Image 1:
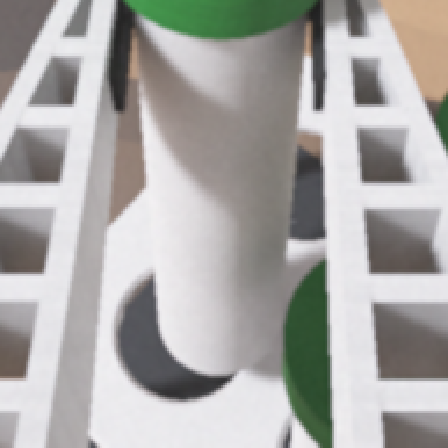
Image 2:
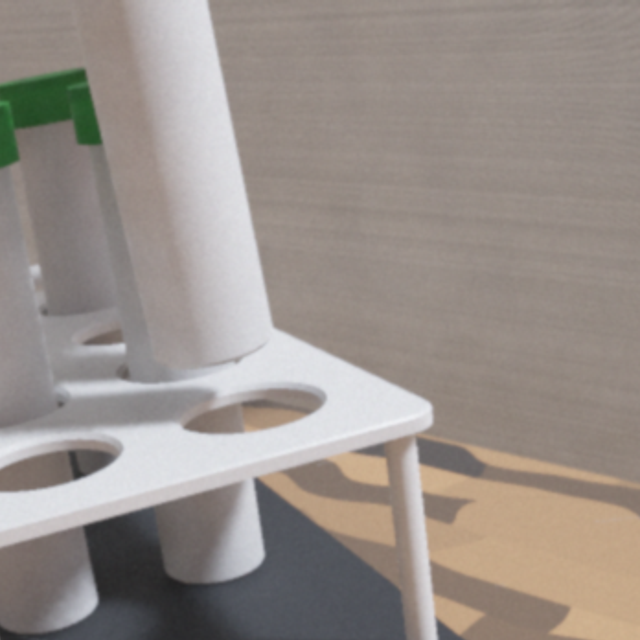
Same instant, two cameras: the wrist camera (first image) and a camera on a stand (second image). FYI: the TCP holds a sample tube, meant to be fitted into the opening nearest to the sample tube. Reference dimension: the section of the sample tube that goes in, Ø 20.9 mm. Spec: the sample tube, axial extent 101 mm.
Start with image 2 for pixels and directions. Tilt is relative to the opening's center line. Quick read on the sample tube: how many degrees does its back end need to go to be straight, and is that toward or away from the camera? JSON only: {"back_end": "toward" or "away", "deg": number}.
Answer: {"back_end": "away", "deg": 2}
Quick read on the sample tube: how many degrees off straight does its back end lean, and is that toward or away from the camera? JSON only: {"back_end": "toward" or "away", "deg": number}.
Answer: {"back_end": "toward", "deg": 2}
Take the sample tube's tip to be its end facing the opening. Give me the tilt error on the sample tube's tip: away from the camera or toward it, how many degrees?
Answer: Away from the camera, 2°
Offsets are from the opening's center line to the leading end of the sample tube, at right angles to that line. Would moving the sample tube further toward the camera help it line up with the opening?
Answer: Yes
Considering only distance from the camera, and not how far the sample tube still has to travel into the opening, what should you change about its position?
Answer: Move it closer to the camera
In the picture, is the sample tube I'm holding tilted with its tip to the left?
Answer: No
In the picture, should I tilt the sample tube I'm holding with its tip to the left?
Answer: Yes
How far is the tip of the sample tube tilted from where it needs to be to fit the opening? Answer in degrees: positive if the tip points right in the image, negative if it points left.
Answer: +3°
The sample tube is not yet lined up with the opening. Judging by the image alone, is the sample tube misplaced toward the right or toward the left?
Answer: Toward the left
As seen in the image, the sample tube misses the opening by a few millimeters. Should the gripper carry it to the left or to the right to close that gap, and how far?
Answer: To the right, 4 mm
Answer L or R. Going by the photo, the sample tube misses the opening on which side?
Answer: L
